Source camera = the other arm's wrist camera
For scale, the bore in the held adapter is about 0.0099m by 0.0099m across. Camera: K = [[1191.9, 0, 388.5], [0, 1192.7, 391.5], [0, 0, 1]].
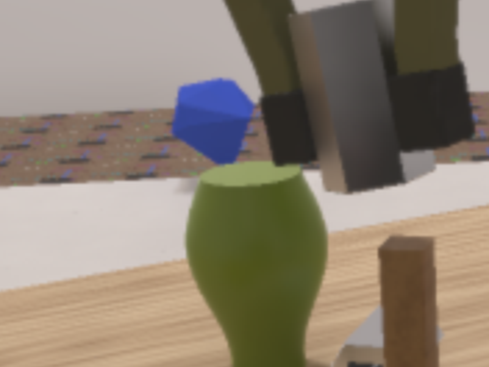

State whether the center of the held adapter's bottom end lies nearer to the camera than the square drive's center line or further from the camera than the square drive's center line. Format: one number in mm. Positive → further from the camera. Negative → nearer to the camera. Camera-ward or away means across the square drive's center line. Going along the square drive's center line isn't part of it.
1.6
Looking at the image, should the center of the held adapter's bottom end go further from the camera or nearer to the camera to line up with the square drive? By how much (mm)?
1.6 mm nearer
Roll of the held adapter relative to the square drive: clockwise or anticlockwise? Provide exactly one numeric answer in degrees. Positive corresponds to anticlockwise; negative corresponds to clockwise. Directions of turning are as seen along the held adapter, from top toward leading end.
-15
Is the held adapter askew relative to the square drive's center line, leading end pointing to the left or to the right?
Right
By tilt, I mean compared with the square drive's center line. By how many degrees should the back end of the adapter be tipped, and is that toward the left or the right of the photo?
8°, toward the right.
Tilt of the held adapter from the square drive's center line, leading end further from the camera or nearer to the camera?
Nearer
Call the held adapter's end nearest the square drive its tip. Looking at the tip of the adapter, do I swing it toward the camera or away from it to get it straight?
Away
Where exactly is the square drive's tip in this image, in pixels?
(406, 242)
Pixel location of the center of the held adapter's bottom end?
(380, 181)
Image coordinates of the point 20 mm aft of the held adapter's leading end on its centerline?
(360, 79)
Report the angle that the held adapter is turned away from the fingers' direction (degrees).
0
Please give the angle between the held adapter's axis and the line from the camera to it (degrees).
81
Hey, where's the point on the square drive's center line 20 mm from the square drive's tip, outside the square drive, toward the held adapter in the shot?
(402, 144)
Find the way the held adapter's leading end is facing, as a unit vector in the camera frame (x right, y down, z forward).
[0.19, 0.93, 0.32]
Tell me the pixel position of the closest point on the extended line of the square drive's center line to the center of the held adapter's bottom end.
(403, 181)
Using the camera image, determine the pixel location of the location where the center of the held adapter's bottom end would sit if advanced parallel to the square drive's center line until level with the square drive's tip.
(383, 241)
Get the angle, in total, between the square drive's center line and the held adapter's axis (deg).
10
